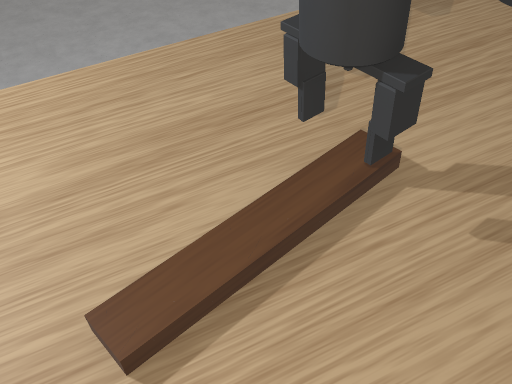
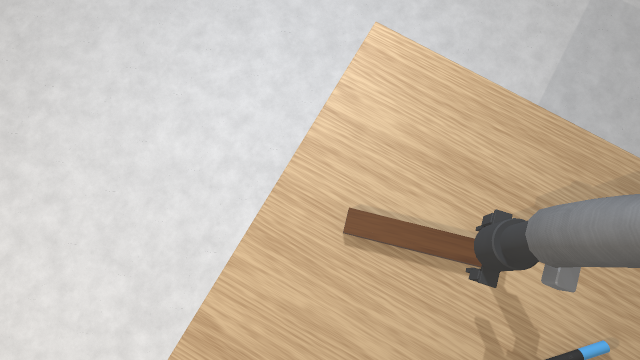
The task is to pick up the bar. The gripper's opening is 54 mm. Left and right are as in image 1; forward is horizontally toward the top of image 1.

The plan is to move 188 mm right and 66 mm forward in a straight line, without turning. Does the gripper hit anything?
No.
